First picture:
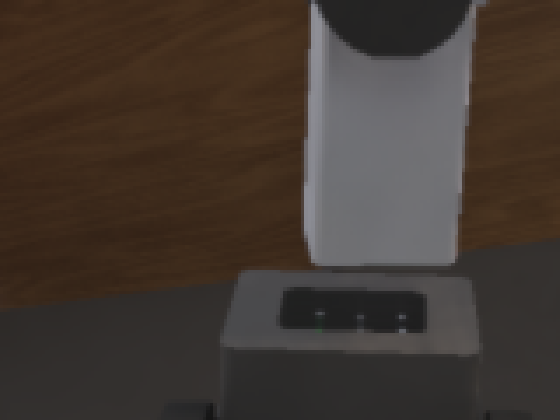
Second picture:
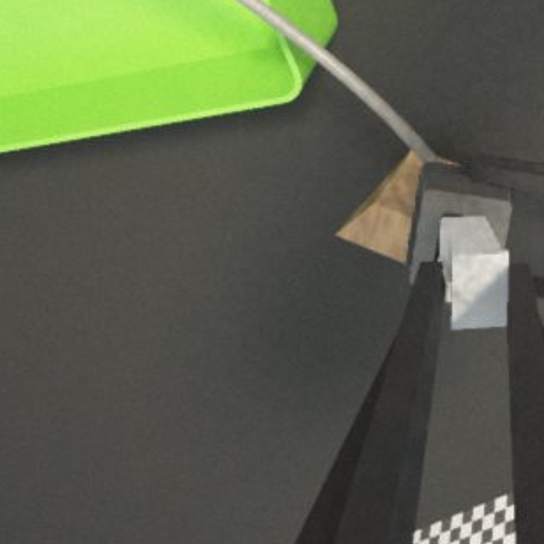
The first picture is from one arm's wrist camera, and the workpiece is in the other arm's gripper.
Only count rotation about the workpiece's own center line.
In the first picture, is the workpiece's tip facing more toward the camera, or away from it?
Away
